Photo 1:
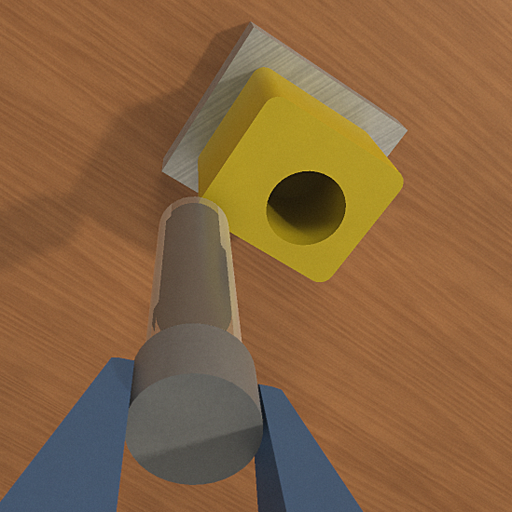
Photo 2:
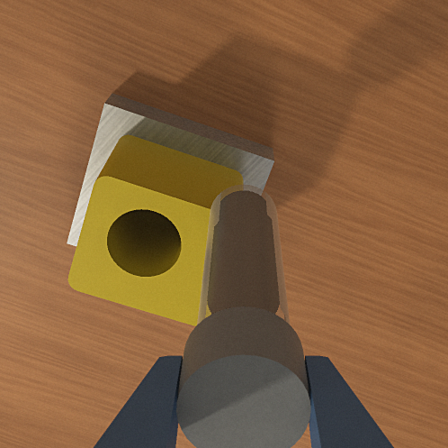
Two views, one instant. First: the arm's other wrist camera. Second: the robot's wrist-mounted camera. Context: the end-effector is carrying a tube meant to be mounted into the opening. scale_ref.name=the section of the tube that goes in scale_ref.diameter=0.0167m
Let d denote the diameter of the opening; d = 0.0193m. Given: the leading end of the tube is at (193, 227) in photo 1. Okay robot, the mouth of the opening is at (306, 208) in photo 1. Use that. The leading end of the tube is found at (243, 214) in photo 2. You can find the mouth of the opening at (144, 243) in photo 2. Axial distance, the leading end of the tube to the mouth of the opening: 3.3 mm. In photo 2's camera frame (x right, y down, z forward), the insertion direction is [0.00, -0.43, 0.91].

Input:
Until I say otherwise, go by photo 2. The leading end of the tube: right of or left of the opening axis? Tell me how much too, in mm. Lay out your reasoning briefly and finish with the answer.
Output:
Tip at (243, 214), opening at (144, 243)
Gap along the axis ≈ 3.3 mm
Pushed straight in, it lands at (243, 209)
Its miss has a component of 92.5 px right
Scale that way ≈ 3.92 px/mm
Offset = 92.5 / 3.92 = 23.6 mm
Final answer: Right, 23.6 mm
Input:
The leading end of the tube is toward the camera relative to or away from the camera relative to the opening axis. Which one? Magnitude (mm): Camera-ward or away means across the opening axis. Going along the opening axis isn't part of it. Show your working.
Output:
Photo 2: tip at (243, 214), opening at (144, 243)
Photo 1: tip at (193, 227), opening at (306, 208)
Let g be the gap along the axis, d the offset away from photo 2's camera, and s the offset to the right in photo 2
s ≈ 23.6 mm
In photo 2 it looks -14.0 mm out along the axis: 0.44 g + 0.89 d - 0.13 s = -14.0
In photo 1 it looks -5.6 mm out along the axis: 0.39 g - 0.64 d - 0.67 s = -5.6
Solving: g = 3.3 mm, d = -13.9 mm
Final answer: Toward, 13.9 mm
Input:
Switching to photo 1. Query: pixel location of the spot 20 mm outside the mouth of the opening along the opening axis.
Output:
(319, 242)
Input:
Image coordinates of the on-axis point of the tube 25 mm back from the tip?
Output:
(193, 274)
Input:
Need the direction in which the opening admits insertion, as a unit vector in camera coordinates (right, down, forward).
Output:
[0.00, -0.43, 0.91]
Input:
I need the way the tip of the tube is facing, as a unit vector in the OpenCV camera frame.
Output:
[0.00, -0.43, 0.91]
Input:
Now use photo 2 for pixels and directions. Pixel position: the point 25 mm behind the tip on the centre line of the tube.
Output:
(243, 259)
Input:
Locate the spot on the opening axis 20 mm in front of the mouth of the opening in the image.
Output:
(133, 280)
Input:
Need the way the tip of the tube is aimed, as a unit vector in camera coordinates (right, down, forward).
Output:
[0.00, -0.43, 0.91]
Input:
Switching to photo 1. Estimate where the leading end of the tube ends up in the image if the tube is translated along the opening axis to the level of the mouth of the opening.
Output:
(193, 222)
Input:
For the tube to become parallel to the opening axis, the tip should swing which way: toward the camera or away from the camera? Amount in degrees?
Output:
0°
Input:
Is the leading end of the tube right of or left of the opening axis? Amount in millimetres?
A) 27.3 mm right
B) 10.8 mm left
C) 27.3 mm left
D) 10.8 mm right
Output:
C
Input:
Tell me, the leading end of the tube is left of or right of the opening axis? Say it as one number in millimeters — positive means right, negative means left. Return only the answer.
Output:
-27.3
